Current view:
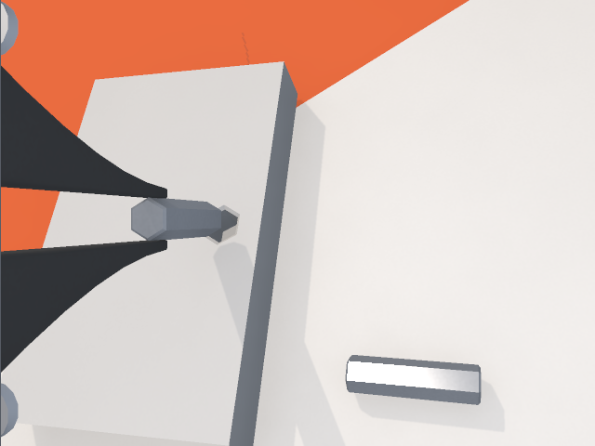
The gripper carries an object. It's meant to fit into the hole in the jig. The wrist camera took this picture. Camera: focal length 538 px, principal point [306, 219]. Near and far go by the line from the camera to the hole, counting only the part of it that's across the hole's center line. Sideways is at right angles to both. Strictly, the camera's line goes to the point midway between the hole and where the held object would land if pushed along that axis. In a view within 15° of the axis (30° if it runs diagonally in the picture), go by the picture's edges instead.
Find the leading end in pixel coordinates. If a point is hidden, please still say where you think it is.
[207, 219]

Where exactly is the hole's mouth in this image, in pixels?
[220, 224]

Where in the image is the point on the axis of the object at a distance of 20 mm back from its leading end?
[172, 219]

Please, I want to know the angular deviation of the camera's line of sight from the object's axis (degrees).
23

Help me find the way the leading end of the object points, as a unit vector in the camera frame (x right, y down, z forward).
[0.22, 0.00, 0.98]

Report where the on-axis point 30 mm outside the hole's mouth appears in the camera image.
[168, 170]

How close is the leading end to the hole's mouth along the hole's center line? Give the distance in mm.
7 mm

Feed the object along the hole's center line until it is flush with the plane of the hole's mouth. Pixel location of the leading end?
[217, 229]

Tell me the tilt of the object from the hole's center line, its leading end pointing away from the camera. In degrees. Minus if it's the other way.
19

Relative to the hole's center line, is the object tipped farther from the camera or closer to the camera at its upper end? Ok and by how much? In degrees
19° closer

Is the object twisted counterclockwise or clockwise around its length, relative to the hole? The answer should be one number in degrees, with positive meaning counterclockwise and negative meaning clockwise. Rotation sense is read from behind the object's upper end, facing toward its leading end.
0

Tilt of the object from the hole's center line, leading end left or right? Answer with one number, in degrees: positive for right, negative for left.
16

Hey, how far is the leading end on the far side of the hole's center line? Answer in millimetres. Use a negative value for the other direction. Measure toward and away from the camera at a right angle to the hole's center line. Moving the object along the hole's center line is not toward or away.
0
